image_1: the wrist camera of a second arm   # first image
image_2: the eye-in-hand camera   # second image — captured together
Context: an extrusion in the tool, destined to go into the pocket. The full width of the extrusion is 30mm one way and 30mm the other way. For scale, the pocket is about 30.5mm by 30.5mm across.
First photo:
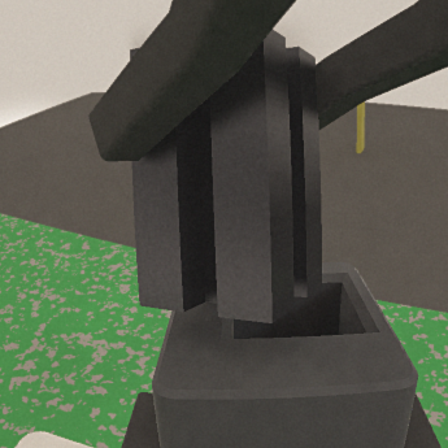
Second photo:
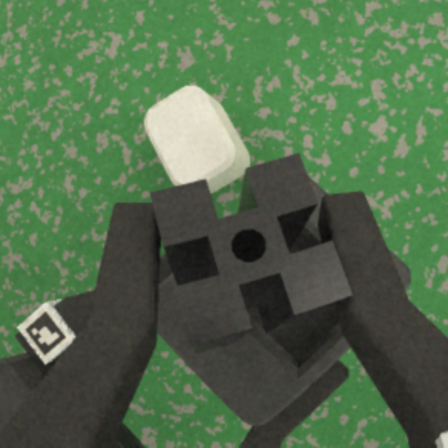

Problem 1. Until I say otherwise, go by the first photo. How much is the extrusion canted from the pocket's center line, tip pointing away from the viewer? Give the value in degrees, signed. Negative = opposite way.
-10.6
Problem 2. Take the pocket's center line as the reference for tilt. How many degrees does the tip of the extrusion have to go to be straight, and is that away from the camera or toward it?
10.6°, away from the camera
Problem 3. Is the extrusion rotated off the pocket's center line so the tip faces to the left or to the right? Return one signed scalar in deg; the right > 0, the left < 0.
1.2
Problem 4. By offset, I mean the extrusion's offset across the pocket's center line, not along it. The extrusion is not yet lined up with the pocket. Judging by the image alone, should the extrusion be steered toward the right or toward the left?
Toward the right
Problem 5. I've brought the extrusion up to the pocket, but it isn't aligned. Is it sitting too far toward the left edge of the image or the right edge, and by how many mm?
The left edge, 13.3 mm
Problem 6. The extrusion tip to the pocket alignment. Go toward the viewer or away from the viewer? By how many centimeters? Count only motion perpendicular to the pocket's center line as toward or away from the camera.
Away, 1.12 cm
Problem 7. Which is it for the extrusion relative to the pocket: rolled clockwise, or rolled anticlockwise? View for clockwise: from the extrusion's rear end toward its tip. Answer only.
Clockwise
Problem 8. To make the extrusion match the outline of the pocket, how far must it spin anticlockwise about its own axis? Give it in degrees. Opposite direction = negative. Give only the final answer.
26.7
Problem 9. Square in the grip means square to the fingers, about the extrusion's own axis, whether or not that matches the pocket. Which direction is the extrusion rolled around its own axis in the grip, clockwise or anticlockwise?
Anticlockwise
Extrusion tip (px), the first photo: (236, 296)
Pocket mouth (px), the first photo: (293, 301)
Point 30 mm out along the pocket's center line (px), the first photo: (295, 181)
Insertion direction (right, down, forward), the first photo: [0.03, 0.97, 0.23]
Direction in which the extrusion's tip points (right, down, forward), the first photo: [0.03, 1.00, 0.05]
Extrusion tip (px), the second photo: (236, 287)
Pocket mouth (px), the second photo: (299, 295)
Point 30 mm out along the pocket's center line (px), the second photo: (302, 296)
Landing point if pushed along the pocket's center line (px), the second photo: (238, 287)
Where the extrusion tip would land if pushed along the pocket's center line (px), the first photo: (236, 323)
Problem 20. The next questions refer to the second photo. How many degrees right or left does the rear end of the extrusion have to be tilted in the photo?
7.5° left.
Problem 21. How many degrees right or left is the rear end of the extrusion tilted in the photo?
7.5° right.
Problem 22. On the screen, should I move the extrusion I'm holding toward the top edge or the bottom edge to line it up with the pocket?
bottom
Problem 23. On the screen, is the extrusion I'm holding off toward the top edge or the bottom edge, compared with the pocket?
top
